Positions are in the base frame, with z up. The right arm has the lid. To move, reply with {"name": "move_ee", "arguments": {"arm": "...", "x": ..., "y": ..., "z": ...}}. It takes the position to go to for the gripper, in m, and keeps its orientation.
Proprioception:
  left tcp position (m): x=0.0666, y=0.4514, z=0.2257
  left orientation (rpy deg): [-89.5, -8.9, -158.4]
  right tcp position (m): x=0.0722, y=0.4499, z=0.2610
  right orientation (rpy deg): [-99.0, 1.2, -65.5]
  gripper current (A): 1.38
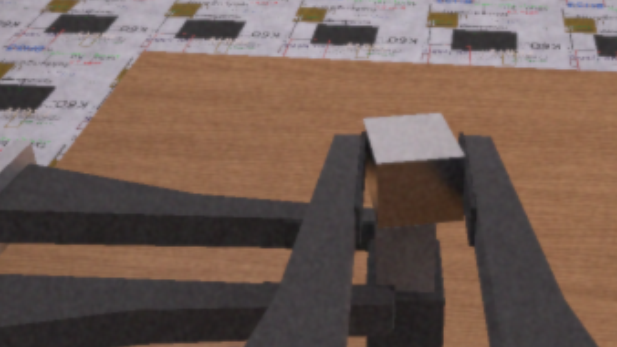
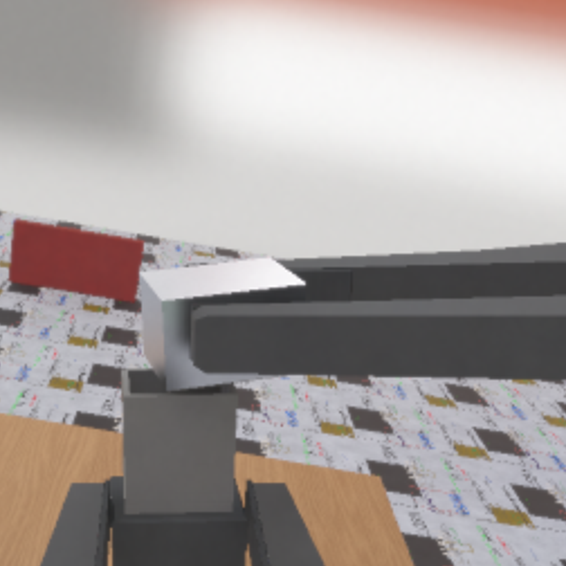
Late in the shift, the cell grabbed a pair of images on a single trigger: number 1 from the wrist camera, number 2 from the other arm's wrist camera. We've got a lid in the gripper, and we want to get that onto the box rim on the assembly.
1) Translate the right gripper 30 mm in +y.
{"name": "move_ee", "arguments": {"arm": "right", "x": 0.0722, "y": 0.4799, "z": 0.2610}}
